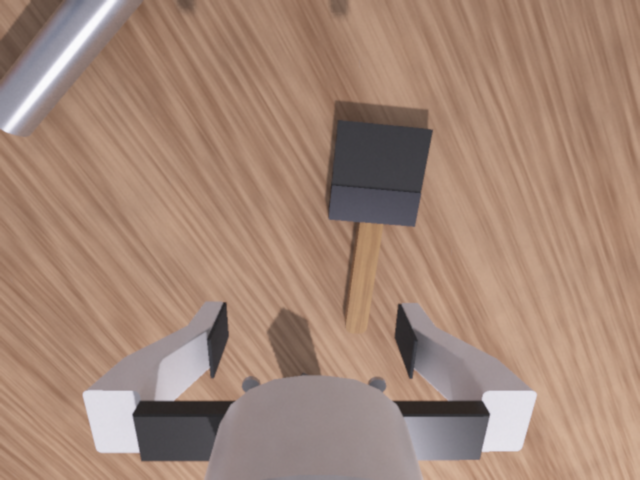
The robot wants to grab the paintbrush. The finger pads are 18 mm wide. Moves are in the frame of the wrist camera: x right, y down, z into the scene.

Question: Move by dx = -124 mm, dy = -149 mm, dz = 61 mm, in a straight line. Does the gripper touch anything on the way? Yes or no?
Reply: Yes

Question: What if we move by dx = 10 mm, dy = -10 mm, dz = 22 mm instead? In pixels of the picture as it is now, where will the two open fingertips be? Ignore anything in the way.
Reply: [259, 289] and [406, 290]

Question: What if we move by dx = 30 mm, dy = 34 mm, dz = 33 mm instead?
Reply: [300, 369] and [439, 370]

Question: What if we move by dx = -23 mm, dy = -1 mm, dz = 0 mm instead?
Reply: [176, 317] and [344, 318]

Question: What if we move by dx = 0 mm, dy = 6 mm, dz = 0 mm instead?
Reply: [228, 332] and [395, 333]

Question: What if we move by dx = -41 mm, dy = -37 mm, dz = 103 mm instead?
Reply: [207, 237] and [311, 239]

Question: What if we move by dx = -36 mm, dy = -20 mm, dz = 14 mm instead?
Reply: [161, 271] and [317, 273]

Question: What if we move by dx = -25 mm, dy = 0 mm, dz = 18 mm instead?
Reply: [186, 311] and [338, 312]

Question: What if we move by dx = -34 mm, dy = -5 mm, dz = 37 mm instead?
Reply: [183, 294] and [320, 295]
